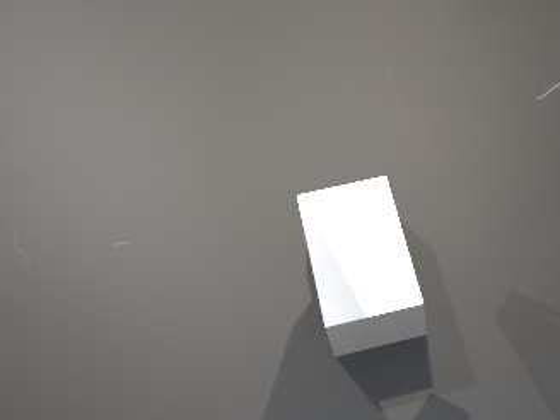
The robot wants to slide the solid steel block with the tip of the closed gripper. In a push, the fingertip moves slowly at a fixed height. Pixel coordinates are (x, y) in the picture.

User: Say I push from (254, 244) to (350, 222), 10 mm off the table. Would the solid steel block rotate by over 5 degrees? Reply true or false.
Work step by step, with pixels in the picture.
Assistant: In the picture, it goes mostly right.
The center of mass is at (361, 264).
The push's line passes above the center of mass.
Pushing right, above the center of mass, turns it clockwise.
Answer: true
